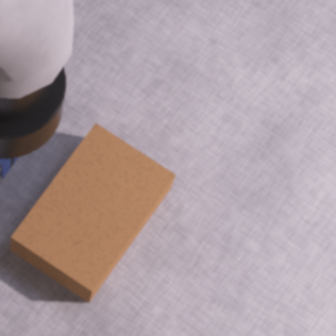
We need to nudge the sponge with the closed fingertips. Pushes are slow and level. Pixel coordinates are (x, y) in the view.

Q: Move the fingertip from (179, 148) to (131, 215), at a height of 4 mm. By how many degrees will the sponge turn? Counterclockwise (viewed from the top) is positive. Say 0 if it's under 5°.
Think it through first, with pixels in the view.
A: In the view, it goes mostly down.
The center of mass is at (92, 212). Projected to the push's height, it's at (91, 217).
The push's line passes right of the center of mass.
Pushing down, right of the center of mass, turns it clockwise.
Answer: -15
